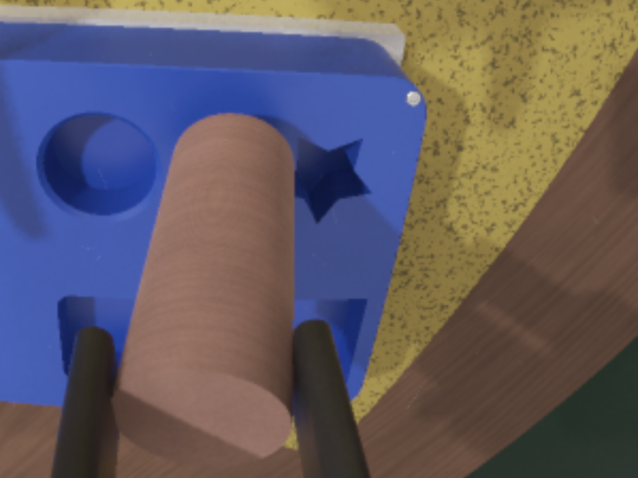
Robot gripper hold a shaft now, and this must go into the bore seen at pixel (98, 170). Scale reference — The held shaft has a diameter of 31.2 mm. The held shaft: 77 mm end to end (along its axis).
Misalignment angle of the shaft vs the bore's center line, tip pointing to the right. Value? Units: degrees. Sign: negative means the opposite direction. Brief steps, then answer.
Tip at (233, 165)
50 mm back along its center line: (214, 311)
If it were straight, that would be at (249, 289)
The difference has a component of 31.4 px to the left
At about 5.11 px/mm, that's 31.4 / 5.11 = 6.1 mm
Its back end leans asin(6.1 / 50) = 7° that way, so its tip points to the right
So: 7
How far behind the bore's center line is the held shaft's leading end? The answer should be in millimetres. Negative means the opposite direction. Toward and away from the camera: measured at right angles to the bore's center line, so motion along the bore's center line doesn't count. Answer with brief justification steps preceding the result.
Tip at (233, 165), bore at (98, 170)
Gap along the axis ≈ 9.1 mm
Pushed straight in, it lands at (231, 149)
Its miss has a component of 29.0 px toward the viewer
Scale that way ≈ 3.27 px/mm
Offset = 29.0 / 3.27 = 8.9 mm
So: -8.9
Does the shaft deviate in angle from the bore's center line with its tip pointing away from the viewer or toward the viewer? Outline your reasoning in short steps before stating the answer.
Tip at (233, 165)
50 mm back along its center line: (214, 311)
If it were straight, that would be at (249, 289)
The difference has a component of 25.5 px away from the viewer
At about 3.9 px/mm, that's 25.5 / 3.9 = 6.5 mm
Its back end leans asin(6.5 / 50) = 7° that way, so its tip points toward the viewer
So: toward
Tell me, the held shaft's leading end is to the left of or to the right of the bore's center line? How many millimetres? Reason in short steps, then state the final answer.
Tip at (233, 165), bore at (98, 170)
Gap along the axis ≈ 9.1 mm
Pushed straight in, it lands at (231, 149)
Its miss has a component of 131.5 px to the right
Scale that way ≈ 3.72 px/mm
Offset = 131.5 / 3.72 = 35.3 mm
So: right, 35.3 mm
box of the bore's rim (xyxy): [42, 117, 155, 218]
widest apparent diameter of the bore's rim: 115 px
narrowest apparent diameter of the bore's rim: 99 px
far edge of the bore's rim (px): (98, 218)
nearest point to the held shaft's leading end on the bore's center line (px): (94, 186)
